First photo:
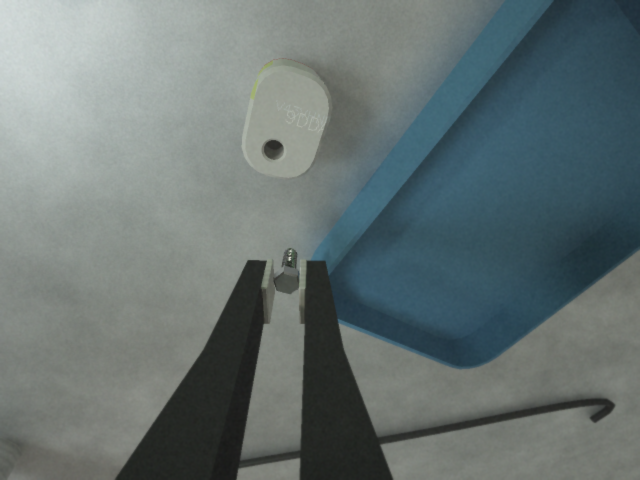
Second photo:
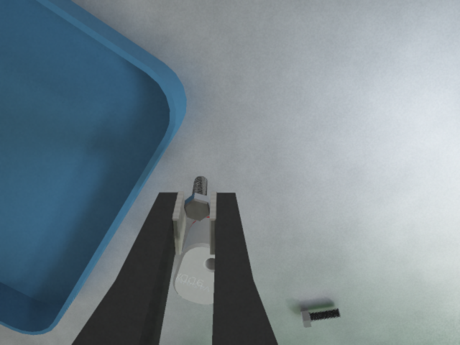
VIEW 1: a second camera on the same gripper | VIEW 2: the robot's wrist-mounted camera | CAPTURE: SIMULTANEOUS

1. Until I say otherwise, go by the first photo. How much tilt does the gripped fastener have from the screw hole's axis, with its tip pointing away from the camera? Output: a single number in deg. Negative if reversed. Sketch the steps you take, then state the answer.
Tip at (290, 253)
20 mm back along its center line: (287, 280)
If it were straight, that would be at (292, 284)
The difference has a component of 3.7 px closer to the camera
At about 2.04 px/mm, that's 3.7 / 2.04 = 1.8 mm
Its rear end leans asin(1.8 / 20) = 5° that way, so its tip points farther from the camera
Final answer: 5

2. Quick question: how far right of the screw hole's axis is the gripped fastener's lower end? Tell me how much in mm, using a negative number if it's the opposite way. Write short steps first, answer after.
Tip at (290, 253), screw hole at (274, 150)
Gap along the axis ≈ 0.5 mm
Pushed straight in, it lands at (290, 253)
Its miss has a component of 13.9 px right
Scale that way ≈ 2.57 px/mm
Offset = 13.9 / 2.57 = 5.4 mm
Final answer: 5.4

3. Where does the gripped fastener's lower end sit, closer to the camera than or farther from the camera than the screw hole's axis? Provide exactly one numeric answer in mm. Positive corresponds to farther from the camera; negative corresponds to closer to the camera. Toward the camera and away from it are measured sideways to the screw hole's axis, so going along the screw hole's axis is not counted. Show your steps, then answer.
The first photo: tip at (290, 253), screw hole at (274, 150)
The second photo: tip at (201, 181), screw hole at (212, 265)
Let g be the gap along the axis, d the offset away from the first photo's camera, and s the offset to the right in the first photo
s ≈ 5.4 mm
In the first photo it looks 42.0 mm out along the axis: 0.31 g + 0.95 d - 0.07 s = 42.0
In the second photo it looks -33.4 mm out along the axis: 0.63 g - 0.77 d + 0.1 s = -33.4
Solving: g = 0.5 mm, d = 44.5 mm
Final answer: 44.5
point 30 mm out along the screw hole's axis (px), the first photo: (272, 185)
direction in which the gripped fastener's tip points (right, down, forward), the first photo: [-0.02, -0.47, 0.88]
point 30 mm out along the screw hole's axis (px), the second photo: (203, 313)
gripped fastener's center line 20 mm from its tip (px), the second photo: (197, 207)
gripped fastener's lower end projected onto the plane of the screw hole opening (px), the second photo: (201, 180)
